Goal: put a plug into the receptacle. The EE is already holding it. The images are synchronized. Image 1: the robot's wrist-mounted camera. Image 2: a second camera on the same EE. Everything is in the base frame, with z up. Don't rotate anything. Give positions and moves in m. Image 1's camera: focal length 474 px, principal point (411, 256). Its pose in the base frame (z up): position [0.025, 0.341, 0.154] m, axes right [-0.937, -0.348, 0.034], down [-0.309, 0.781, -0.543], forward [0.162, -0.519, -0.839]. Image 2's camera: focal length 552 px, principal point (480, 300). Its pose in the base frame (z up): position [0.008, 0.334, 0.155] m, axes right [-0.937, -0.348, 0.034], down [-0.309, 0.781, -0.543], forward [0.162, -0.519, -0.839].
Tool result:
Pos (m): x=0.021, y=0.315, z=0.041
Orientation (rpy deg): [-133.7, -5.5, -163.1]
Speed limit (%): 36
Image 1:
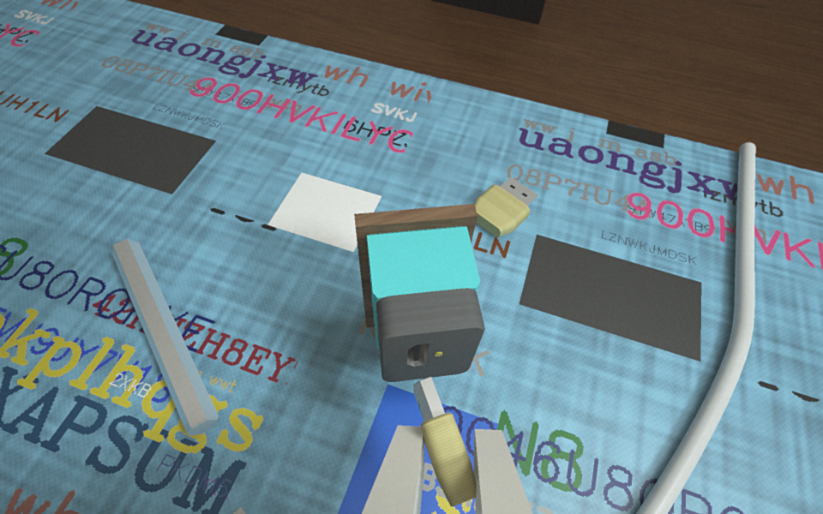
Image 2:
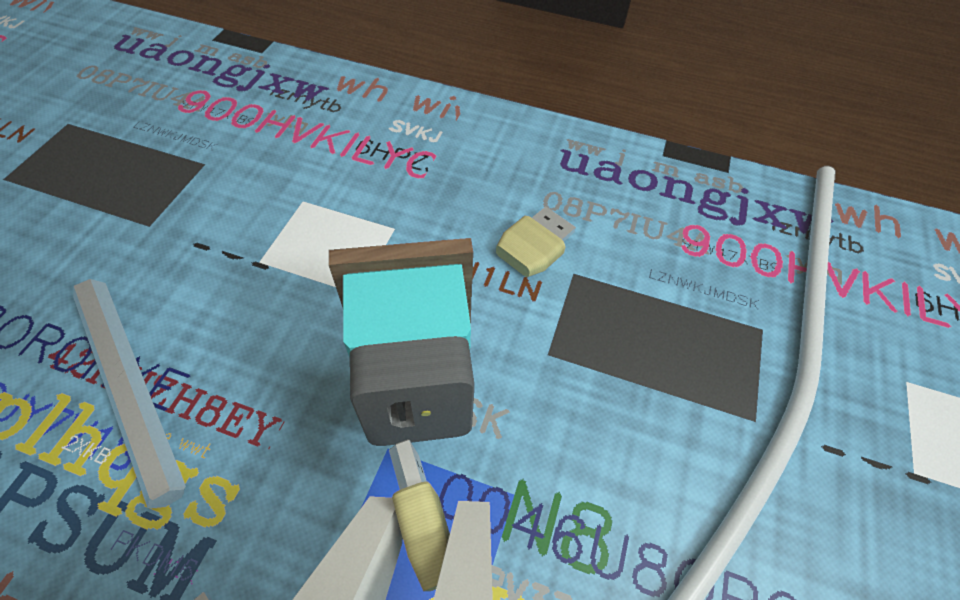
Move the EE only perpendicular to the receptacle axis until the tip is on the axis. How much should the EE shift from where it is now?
x=0.000, y=0.000, z=0.000
